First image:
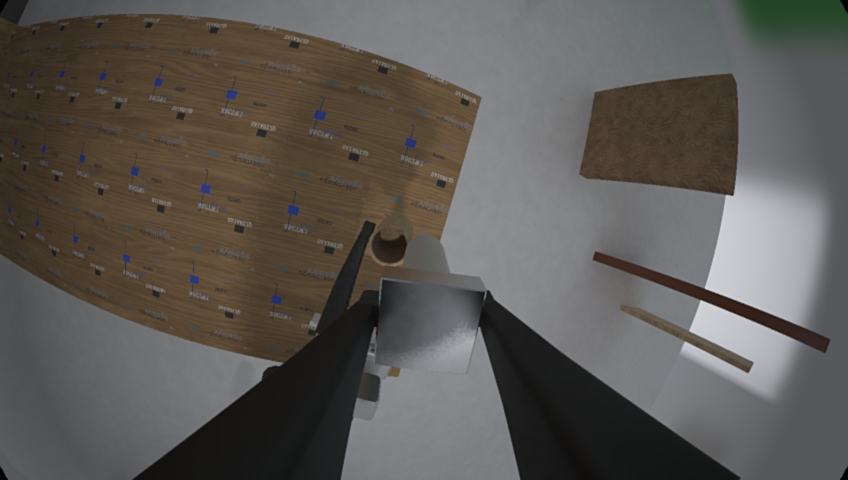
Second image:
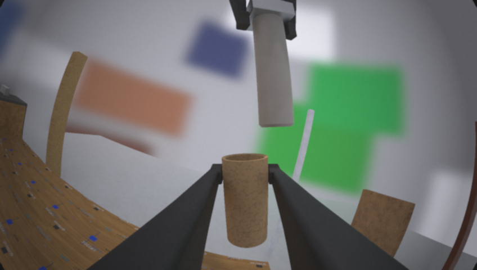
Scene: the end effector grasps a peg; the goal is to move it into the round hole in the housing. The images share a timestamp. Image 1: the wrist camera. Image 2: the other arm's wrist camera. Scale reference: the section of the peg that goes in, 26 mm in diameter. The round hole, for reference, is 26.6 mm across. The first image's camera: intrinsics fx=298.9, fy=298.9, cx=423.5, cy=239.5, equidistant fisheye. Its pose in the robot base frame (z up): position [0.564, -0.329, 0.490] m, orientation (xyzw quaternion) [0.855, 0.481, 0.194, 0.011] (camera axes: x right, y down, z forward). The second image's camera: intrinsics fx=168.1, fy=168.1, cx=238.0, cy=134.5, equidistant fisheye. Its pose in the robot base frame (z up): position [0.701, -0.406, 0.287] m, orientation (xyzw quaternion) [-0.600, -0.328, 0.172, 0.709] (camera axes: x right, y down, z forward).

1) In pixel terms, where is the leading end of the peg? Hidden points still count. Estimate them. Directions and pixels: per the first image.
[424, 253]

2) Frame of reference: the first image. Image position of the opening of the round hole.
[389, 246]

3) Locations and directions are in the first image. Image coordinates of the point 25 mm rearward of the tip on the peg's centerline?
[425, 264]

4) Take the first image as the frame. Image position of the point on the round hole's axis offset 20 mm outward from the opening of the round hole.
[386, 253]

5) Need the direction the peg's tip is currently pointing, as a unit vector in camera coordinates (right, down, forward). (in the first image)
[-0.01, -0.22, 0.98]

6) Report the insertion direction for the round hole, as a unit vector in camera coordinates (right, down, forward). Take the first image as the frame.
[-0.01, -0.22, 0.98]

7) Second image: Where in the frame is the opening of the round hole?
[244, 156]

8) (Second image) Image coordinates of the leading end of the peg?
[276, 126]

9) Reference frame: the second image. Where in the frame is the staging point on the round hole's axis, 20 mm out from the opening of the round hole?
[243, 127]

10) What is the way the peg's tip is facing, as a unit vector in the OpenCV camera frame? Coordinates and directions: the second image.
[0.04, 1.00, 0.04]

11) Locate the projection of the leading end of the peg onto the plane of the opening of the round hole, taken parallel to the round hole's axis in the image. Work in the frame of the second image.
[277, 153]

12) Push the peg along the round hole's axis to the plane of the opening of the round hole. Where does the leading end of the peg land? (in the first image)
[424, 246]
